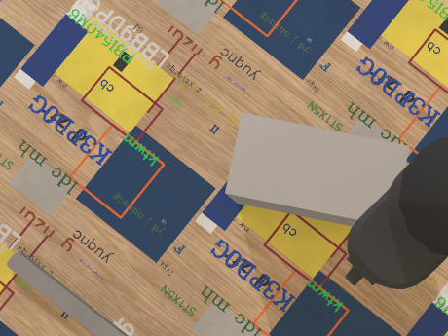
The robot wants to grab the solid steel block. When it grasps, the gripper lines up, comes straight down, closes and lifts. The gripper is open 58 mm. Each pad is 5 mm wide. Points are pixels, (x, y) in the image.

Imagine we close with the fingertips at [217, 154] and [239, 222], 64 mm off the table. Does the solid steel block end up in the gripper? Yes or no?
No
